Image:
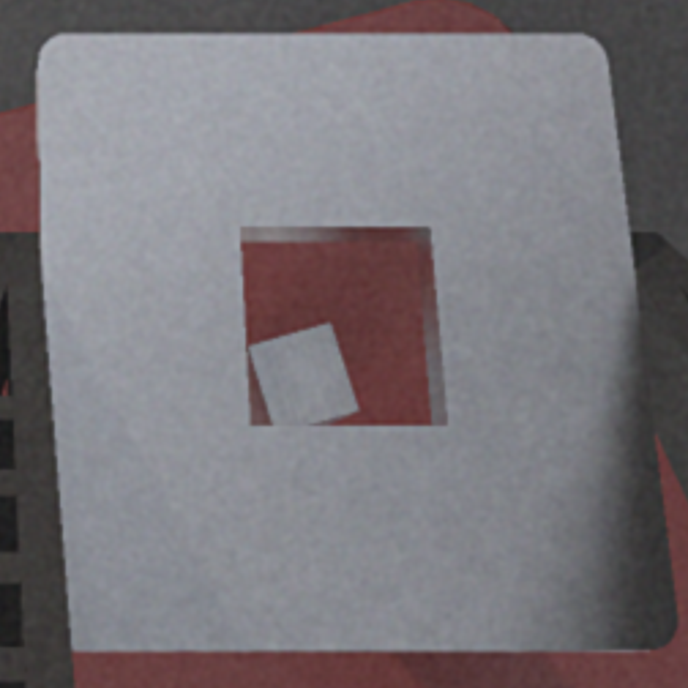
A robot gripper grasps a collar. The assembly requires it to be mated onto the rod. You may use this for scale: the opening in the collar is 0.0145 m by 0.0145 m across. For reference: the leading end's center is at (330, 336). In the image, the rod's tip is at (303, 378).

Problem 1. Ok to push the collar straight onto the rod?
Not yet. Turn the collar 15° counterclockwise, as seen from its back end. Then slide it straight on.
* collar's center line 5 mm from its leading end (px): (340, 326)
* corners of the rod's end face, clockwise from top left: (248, 346), (330, 322), (359, 410), (275, 434)
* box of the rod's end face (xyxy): [248, 322, 359, 434]
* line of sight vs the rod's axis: 11°

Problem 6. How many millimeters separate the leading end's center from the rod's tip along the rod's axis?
Unclear from nearly end-on: roughly 0 to 15 mm. A side view would settle it.
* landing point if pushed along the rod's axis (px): (304, 354)
